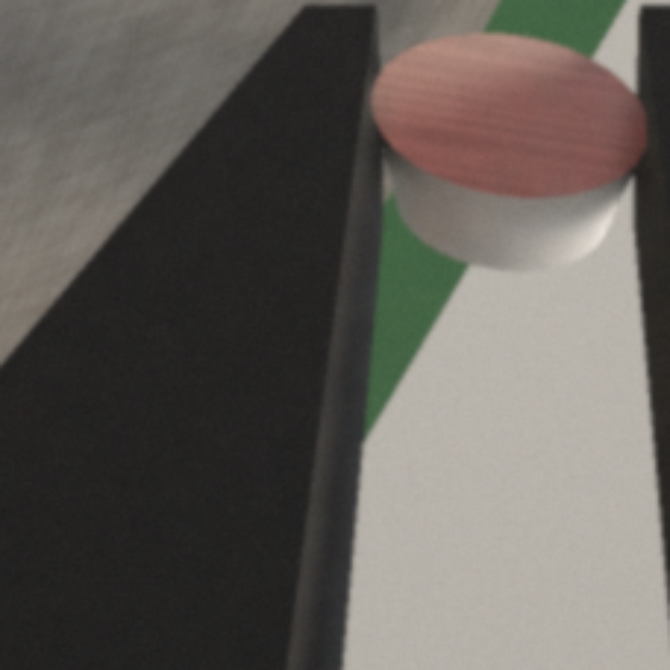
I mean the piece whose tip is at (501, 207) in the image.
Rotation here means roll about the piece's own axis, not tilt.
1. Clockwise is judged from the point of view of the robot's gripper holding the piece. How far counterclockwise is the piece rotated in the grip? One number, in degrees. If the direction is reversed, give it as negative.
-9

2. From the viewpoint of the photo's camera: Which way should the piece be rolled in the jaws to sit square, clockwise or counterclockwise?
counterclockwise
